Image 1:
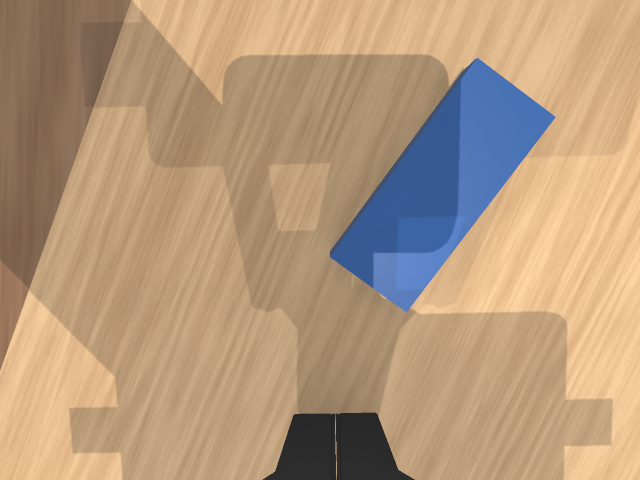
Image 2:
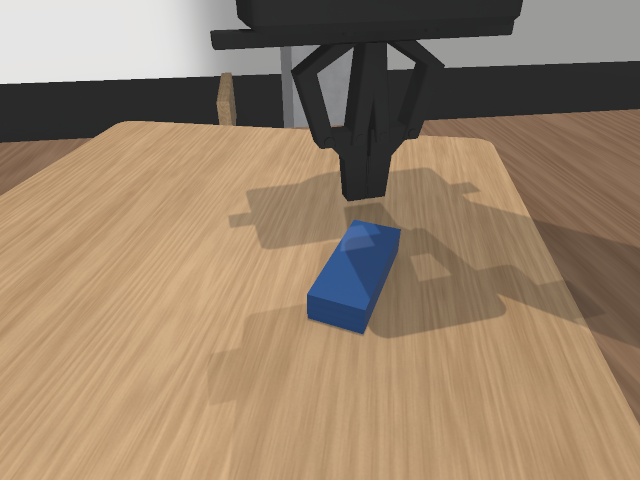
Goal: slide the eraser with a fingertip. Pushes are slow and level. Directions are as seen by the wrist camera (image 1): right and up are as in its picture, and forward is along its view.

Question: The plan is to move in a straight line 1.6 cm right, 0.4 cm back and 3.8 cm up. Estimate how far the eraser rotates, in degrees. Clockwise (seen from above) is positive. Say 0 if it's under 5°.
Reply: 0
